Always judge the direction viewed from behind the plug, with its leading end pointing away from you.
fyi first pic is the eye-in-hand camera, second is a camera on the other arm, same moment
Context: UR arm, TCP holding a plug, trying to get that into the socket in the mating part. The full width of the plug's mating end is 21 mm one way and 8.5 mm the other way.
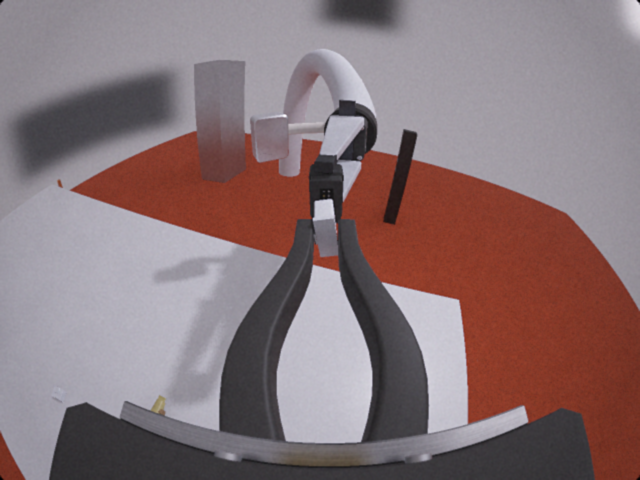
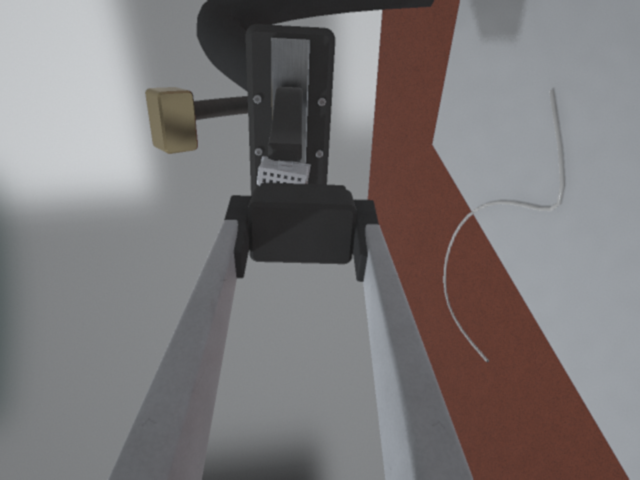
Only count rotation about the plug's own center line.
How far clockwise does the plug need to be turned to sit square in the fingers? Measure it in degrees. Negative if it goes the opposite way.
7.4
